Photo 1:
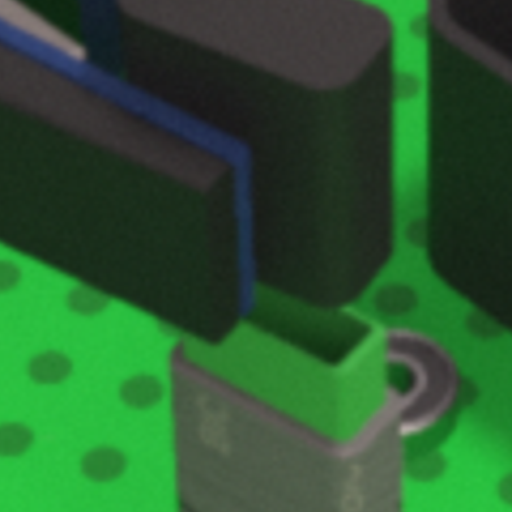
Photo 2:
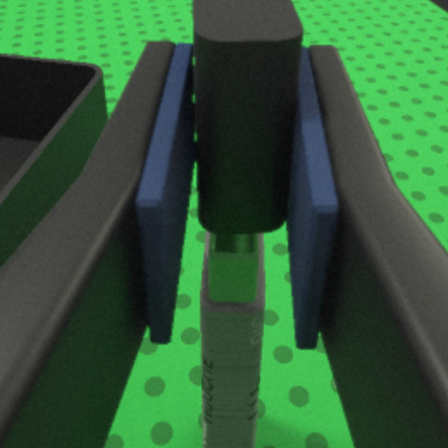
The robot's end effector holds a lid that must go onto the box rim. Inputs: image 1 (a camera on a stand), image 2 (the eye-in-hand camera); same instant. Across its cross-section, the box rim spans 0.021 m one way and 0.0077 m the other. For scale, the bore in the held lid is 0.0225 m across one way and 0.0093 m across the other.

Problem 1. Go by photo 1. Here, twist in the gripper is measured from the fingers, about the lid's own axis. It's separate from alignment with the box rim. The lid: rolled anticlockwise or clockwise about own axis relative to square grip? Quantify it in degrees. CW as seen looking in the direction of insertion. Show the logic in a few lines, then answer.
Across its leading end, its midline runs from (152, 185) to (376, 279)
Square in the fingers, that would run from (159, 177) to (368, 287)
So it's rolled about 6° anticlockwise
Final answer: anticlockwise, 6°

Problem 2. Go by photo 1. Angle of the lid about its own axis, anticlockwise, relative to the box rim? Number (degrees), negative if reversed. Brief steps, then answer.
Across its leading end, its midline runs from (152, 185) to (376, 279)
Matched to the box rim, that would run from (159, 177) to (368, 287)
So it's rolled about 6° anticlockwise
Final answer: 6

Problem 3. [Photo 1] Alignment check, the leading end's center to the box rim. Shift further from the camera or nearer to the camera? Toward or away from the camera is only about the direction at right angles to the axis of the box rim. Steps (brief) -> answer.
Photo 1: leading end at (262, 231), box rim at (282, 308)
Photo 2: leading end at (236, 173), box rim at (235, 210)
Let g be the gap along the axis, d the offset away from photo 1's camera, and s the offset to the right in photo 1
s ≈ -1.6 mm
In photo 1 it looks 7.5 mm out along the axis: 0.68 g + 0.73 d = 7.5
In photo 2 it looks 5.6 mm out along the axis: 0.72 g - 0.43 d + 0.54 s = 5.6
Solving: g = 9.7 mm, d = 1.2 mm
Final answer: nearer
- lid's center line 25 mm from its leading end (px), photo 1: (256, 46)
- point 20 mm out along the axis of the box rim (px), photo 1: (277, 164)
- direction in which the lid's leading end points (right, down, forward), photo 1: [-0.02, 0.79, 0.61]
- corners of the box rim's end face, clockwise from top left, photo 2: (215, 169), (257, 170), (259, 260), (208, 258)
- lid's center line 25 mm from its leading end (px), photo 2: (240, 28)
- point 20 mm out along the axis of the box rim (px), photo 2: (237, 111)
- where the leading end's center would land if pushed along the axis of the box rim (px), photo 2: (235, 218)
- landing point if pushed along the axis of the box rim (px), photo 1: (265, 300)
